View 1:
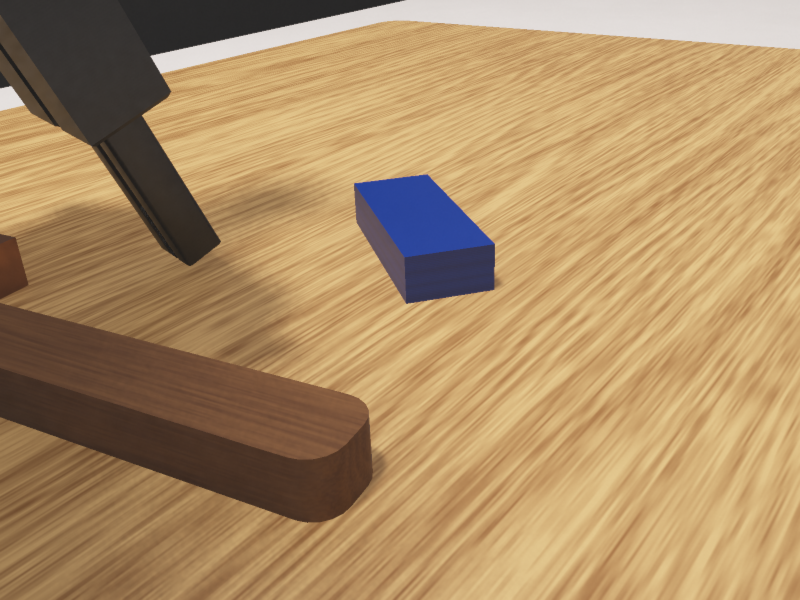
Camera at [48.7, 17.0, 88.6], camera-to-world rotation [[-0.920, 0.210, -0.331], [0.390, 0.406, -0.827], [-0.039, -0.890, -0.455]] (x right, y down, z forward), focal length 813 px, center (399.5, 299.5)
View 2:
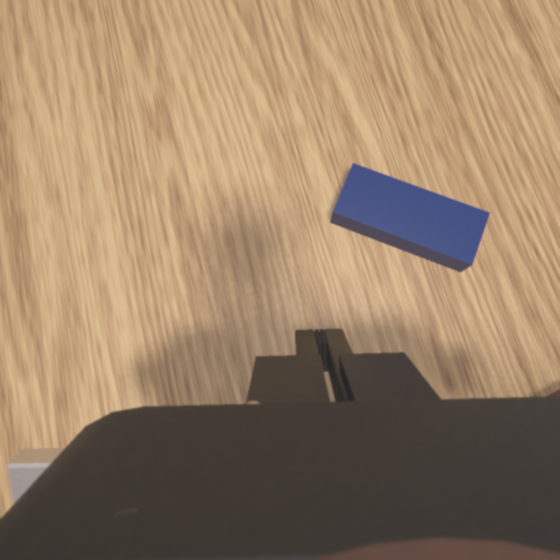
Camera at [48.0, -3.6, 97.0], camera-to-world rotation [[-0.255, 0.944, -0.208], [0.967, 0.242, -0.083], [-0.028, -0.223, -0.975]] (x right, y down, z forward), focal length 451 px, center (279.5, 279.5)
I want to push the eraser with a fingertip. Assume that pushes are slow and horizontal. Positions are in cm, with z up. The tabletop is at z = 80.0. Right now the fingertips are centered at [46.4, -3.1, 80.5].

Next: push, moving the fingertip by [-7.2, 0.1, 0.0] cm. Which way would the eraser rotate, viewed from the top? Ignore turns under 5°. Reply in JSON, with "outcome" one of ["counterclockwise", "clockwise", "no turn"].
{"outcome": "clockwise"}

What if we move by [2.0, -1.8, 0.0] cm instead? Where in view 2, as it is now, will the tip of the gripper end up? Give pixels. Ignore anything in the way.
[257, 384]

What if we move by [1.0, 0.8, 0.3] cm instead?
[334, 374]

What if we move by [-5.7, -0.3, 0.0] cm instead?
[346, 198]
